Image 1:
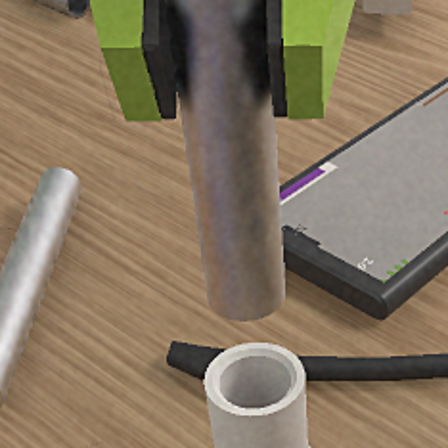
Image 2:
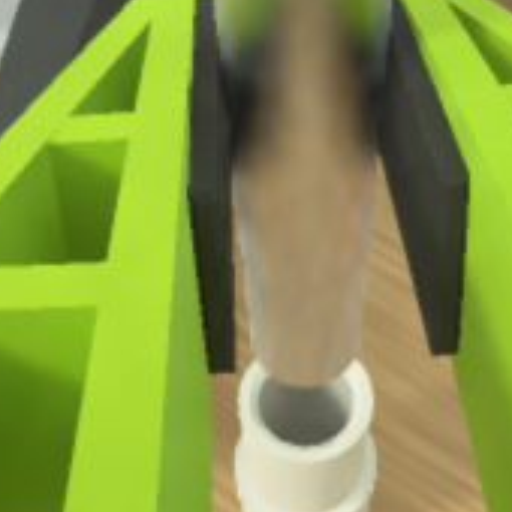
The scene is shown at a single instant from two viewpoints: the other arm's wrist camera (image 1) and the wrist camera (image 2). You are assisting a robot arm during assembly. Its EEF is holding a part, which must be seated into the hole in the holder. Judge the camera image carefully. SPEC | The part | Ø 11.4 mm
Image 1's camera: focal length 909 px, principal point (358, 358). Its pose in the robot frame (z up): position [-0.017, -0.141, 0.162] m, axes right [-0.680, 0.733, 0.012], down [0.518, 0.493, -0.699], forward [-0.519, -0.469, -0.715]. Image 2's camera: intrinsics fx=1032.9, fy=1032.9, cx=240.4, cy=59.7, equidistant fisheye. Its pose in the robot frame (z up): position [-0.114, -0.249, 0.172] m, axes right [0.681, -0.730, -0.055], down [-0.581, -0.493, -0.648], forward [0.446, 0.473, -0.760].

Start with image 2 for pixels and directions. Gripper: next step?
It's lined up and straight, so guide it straight in.
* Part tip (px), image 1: (246, 294)
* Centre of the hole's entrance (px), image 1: (254, 377)
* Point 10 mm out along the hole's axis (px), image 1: (250, 332)
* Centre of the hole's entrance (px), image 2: (305, 399)
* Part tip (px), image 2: (305, 337)
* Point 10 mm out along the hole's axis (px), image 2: (305, 366)
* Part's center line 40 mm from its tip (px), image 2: (304, 98)
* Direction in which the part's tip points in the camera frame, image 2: [0.05, 0.65, 0.76]
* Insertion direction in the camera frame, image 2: [0.05, 0.65, 0.76]
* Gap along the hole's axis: 17.7 mm
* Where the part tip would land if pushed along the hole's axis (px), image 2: (305, 399)
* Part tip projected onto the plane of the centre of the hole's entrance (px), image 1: (254, 377)
